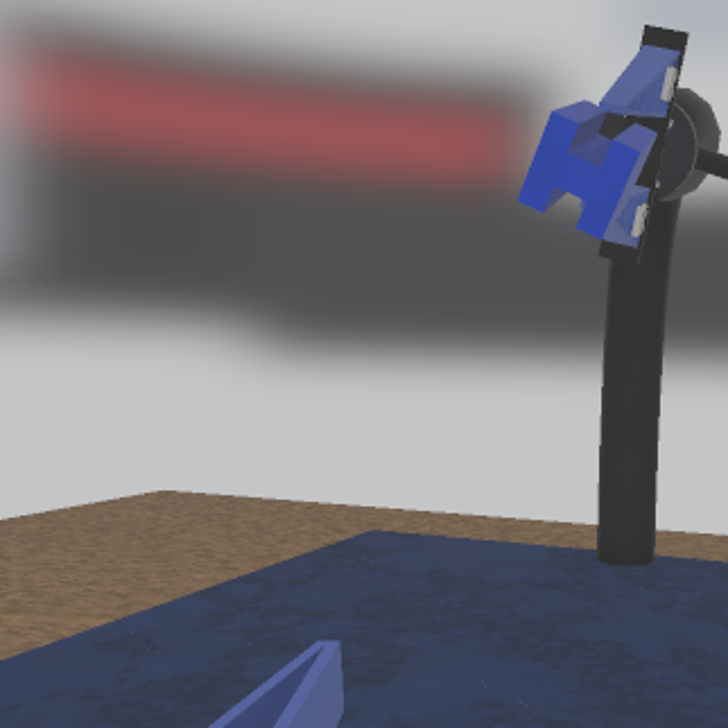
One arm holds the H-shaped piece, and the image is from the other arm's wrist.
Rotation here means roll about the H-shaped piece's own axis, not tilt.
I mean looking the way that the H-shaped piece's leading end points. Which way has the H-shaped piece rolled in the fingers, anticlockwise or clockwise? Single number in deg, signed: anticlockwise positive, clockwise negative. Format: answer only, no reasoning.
13

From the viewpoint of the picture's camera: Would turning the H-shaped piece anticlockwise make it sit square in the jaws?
Yes

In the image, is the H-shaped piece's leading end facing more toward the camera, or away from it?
Toward
